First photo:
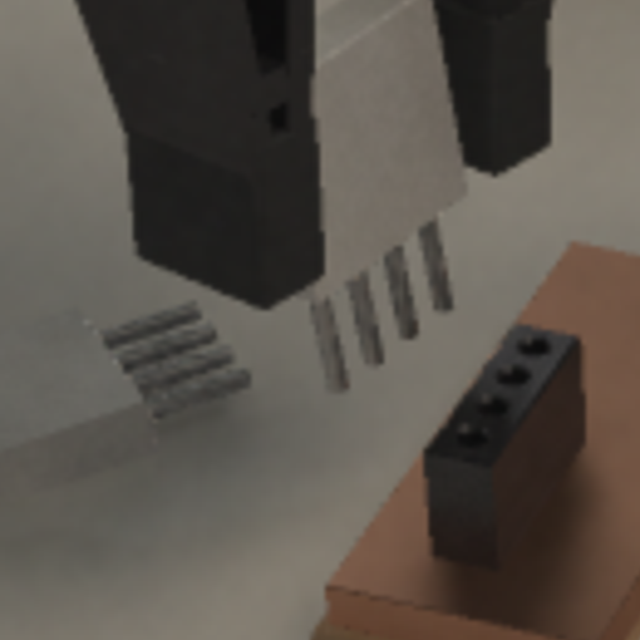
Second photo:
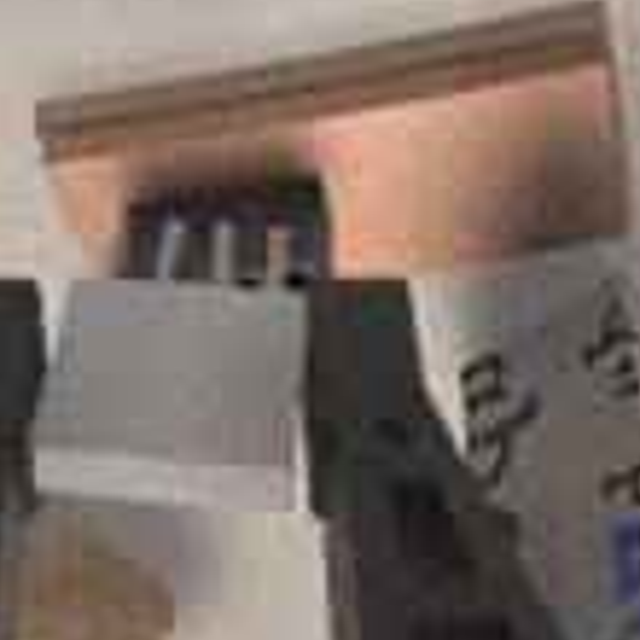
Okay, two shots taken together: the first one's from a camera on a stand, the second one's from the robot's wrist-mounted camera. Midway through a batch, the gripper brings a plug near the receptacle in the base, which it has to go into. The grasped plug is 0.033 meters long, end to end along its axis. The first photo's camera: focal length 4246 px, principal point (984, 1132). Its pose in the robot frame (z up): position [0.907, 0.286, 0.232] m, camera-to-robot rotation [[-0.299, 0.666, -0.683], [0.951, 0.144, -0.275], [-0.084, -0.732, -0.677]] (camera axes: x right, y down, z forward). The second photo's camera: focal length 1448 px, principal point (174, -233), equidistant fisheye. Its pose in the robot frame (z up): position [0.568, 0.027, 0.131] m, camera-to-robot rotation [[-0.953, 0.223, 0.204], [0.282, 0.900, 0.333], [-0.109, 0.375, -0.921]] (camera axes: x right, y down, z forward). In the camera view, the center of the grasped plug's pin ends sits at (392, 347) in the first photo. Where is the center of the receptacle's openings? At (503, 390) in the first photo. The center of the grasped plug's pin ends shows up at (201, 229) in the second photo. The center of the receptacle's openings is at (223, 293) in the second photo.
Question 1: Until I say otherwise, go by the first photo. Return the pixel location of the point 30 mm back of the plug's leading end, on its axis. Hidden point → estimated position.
(331, 58)
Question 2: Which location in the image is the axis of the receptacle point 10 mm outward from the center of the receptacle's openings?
(497, 299)
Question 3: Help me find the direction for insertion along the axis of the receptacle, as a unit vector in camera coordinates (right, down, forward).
[-0.02, 0.71, 0.70]
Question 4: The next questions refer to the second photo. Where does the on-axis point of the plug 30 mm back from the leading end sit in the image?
(164, 458)
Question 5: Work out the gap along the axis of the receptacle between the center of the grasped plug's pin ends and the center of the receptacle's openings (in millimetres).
1.5 mm
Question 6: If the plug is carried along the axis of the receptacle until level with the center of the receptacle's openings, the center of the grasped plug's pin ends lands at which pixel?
(202, 217)
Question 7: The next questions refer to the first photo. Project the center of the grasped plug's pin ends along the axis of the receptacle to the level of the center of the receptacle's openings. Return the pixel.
(393, 360)
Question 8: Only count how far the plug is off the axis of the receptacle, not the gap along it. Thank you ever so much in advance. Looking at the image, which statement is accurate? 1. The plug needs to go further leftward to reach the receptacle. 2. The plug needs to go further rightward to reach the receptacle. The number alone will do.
2
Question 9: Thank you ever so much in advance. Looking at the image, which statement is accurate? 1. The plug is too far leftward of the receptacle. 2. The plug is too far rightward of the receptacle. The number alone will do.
1
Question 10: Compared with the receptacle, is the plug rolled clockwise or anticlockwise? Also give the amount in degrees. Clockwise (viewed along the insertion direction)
Clockwise, 16°
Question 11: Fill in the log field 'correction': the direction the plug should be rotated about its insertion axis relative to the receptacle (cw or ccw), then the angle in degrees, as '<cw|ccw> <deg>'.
ccw 16
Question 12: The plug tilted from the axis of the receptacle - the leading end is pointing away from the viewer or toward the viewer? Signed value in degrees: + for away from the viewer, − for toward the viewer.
-3
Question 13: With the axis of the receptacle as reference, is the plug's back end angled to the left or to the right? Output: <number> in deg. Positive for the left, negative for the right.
6
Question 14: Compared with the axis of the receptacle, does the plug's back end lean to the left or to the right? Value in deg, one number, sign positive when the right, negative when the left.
-6
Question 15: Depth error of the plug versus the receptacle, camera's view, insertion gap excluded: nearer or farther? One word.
farther
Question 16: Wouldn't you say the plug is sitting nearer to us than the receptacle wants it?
No
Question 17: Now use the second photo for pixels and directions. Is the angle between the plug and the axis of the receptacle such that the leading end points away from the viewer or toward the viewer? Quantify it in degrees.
Away, 6°
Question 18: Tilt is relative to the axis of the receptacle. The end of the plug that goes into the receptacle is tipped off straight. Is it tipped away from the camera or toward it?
away
